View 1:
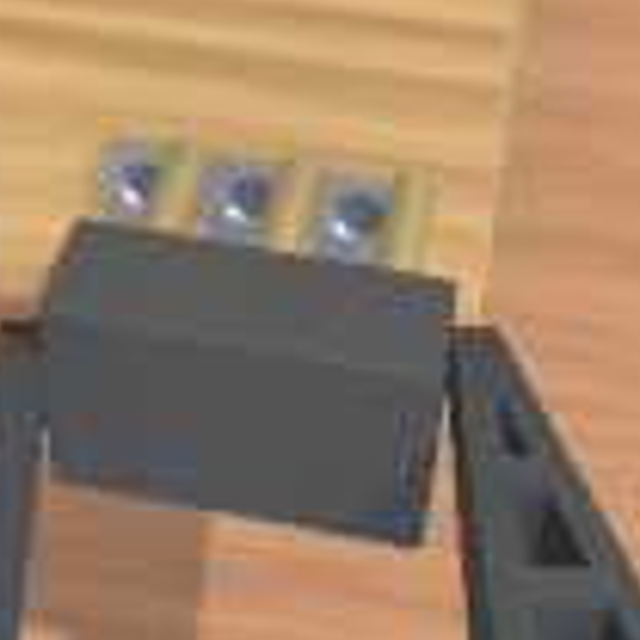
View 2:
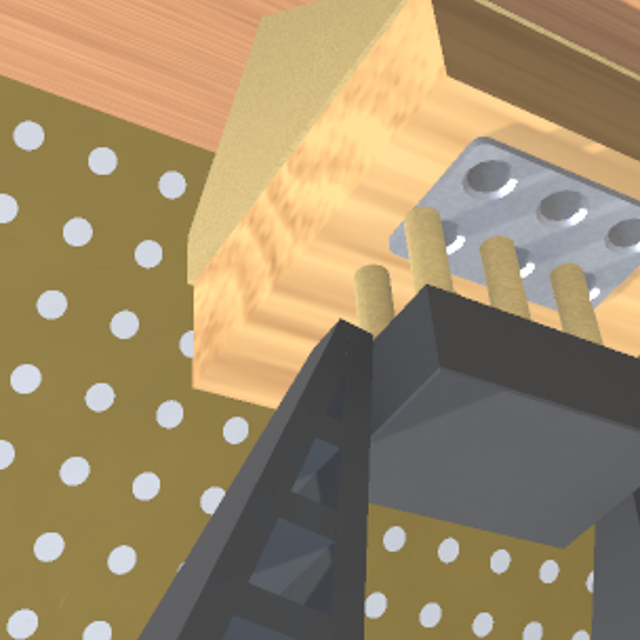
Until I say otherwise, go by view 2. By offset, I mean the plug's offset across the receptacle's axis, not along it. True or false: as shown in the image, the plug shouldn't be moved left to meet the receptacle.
True

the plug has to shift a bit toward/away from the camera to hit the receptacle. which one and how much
toward, 1.7 mm

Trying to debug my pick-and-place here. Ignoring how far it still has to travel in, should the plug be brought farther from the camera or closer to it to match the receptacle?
Closer

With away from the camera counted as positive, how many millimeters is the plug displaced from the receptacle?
1.7 mm
